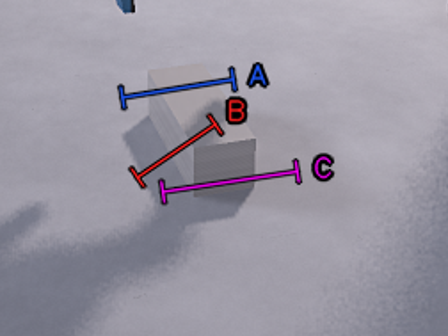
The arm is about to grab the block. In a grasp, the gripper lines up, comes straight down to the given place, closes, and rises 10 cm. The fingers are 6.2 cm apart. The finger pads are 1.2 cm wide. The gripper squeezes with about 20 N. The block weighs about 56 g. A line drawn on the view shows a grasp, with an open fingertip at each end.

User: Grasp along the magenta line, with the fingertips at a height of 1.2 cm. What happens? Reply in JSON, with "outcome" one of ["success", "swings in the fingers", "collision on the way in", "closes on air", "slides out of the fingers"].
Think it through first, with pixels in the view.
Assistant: Open fingertips: (162, 191) and (297, 171)
Way in: clear.
Between the pads: nothing. They close 0.5 cm to the side of it.
Answer: {"outcome": "closes on air"}
